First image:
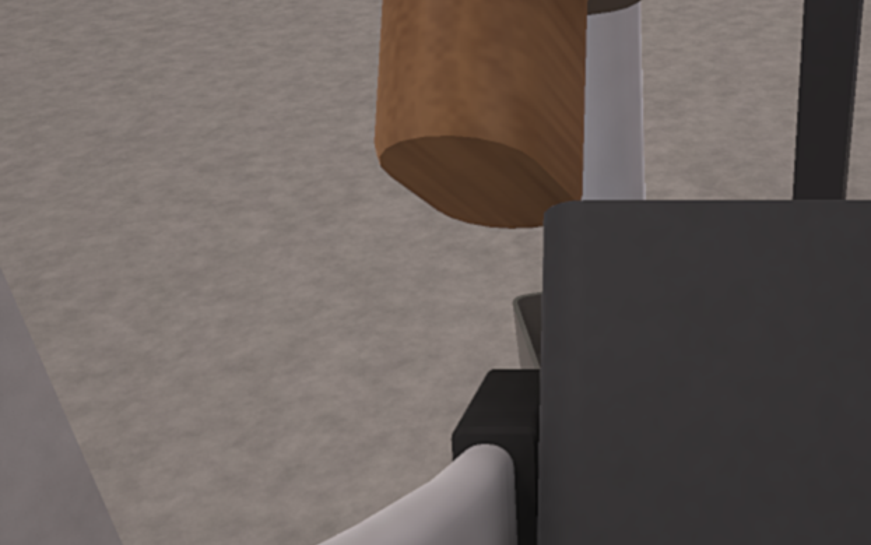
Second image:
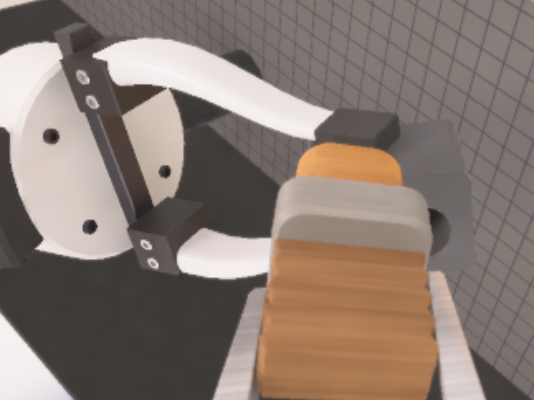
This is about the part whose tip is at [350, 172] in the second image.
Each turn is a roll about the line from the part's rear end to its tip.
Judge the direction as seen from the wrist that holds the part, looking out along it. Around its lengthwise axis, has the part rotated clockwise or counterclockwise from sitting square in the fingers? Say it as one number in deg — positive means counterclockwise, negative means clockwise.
-13

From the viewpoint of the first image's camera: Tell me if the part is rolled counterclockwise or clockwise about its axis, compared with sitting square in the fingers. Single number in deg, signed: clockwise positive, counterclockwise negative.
-13

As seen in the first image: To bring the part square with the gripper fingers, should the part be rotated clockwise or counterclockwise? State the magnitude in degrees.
13° clockwise

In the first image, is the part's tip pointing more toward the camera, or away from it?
toward

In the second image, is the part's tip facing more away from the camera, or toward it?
away
